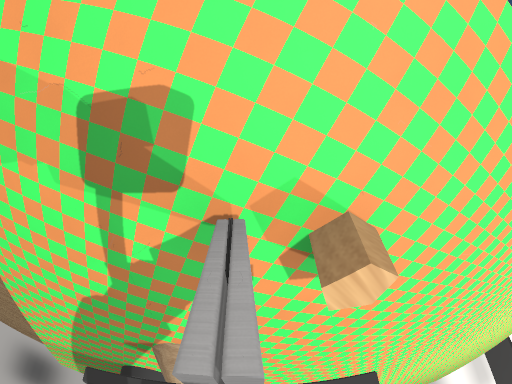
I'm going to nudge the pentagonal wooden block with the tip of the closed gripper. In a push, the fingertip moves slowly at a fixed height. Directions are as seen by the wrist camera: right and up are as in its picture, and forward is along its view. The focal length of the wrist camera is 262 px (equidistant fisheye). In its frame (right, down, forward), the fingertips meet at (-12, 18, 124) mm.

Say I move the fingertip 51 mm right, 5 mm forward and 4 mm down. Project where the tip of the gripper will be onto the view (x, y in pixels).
(333, 234)

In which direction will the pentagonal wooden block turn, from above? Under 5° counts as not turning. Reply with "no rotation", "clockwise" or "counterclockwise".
clockwise

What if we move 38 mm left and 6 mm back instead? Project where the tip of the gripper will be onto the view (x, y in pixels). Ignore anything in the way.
(152, 228)

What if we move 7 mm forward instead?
(234, 226)

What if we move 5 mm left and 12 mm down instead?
(222, 252)
